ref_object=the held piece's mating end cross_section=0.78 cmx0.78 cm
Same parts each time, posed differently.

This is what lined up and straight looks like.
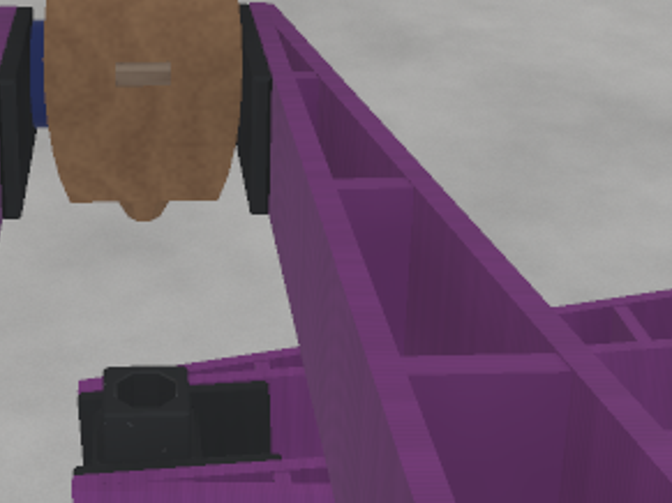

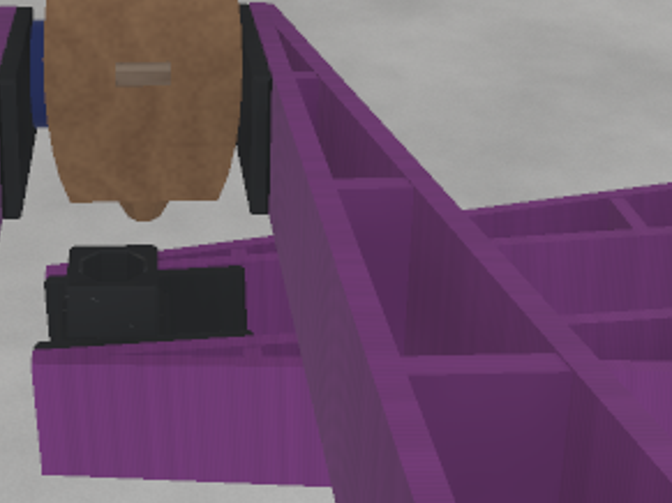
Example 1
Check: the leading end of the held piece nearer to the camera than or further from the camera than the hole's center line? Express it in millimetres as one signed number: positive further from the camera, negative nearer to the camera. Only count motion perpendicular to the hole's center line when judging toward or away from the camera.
2

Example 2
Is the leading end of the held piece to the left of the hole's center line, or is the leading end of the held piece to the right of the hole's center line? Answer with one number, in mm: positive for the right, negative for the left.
4
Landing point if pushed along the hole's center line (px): (144, 257)

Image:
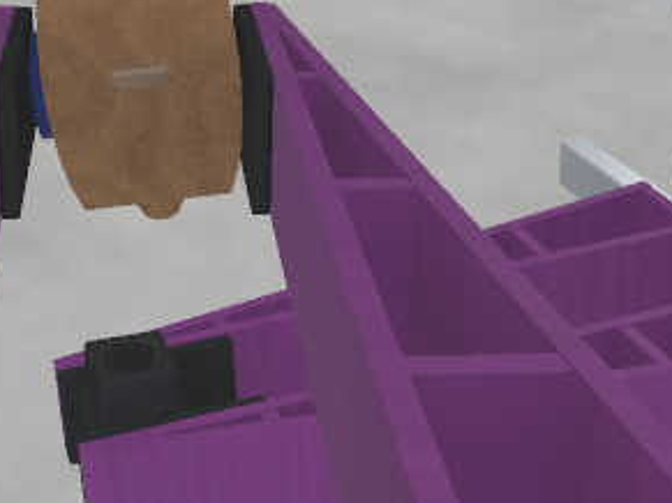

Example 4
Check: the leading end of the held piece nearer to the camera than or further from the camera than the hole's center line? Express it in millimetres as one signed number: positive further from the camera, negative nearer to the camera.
-12

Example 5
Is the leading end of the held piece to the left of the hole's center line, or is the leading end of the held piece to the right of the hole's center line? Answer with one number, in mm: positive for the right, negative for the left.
5
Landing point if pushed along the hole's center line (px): (169, 399)

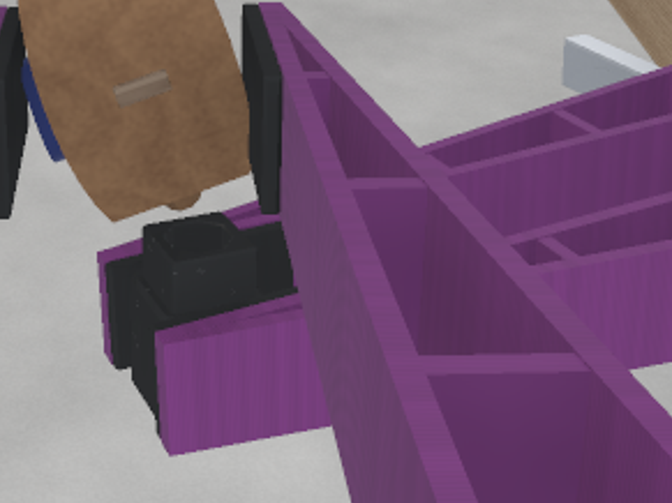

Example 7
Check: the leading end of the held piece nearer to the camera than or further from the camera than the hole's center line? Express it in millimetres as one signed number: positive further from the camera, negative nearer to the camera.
4

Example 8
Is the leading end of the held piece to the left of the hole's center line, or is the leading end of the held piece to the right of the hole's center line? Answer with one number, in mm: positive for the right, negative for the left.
-2
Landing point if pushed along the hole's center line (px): (183, 221)
